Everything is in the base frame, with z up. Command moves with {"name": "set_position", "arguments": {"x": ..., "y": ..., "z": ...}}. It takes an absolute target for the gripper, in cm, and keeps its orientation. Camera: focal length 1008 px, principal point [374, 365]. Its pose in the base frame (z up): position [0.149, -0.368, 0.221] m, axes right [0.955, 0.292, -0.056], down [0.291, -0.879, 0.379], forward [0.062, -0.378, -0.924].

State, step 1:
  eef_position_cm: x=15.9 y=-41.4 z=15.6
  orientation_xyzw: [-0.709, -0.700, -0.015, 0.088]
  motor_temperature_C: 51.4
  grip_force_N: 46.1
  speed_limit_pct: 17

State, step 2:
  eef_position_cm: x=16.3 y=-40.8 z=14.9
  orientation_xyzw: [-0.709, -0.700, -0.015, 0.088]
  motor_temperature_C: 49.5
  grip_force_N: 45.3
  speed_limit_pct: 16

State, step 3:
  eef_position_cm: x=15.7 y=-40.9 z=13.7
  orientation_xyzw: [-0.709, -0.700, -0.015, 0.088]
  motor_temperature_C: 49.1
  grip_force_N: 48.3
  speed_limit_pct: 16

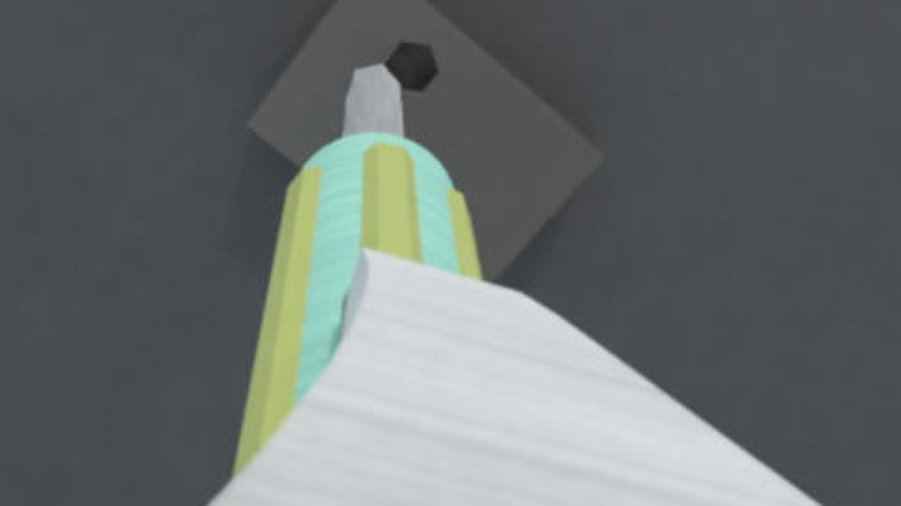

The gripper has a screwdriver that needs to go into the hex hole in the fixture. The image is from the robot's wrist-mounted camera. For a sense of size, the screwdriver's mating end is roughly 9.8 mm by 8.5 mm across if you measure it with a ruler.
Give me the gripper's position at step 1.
x=15.9 y=-41.4 z=15.6

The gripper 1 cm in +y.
{"name": "set_position", "arguments": {"x": 15.7, "y": -39.9, "z": 13.7}}
